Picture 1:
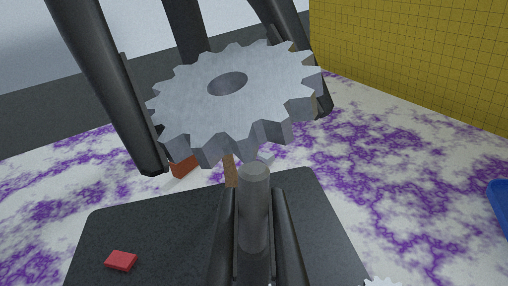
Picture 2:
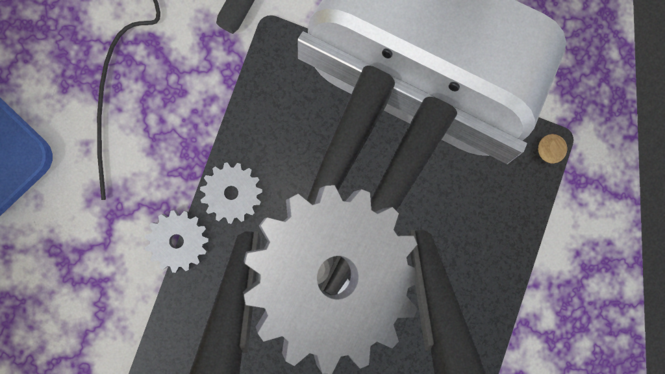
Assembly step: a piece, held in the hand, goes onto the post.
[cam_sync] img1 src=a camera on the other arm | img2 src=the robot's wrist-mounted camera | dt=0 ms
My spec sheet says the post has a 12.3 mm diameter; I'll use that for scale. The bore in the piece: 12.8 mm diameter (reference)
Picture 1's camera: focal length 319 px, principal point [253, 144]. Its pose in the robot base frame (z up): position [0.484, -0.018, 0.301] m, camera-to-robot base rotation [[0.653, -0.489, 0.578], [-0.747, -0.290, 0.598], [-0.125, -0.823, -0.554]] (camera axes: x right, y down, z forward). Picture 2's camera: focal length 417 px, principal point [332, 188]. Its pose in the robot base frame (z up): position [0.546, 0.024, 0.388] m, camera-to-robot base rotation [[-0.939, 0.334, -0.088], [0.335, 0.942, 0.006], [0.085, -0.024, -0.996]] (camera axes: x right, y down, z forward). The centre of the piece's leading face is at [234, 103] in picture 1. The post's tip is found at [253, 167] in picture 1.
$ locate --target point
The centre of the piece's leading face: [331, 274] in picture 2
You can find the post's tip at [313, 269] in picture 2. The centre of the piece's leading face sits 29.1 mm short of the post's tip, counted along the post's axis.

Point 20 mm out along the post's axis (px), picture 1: [254, 121]
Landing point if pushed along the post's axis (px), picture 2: [334, 265]
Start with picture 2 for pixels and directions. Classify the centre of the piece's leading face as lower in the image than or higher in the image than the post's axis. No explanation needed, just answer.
Higher
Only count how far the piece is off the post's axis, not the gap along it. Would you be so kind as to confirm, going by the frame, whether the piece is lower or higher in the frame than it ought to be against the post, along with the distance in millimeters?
Higher, 1.2 mm
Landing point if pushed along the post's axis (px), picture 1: [236, 175]
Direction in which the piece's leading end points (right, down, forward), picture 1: [0.24, 0.72, 0.65]
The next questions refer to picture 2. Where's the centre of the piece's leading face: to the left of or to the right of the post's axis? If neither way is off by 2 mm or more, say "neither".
Right
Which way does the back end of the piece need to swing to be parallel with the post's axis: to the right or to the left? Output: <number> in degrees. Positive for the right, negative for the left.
-17
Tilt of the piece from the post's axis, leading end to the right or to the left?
Left
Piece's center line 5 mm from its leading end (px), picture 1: [229, 90]
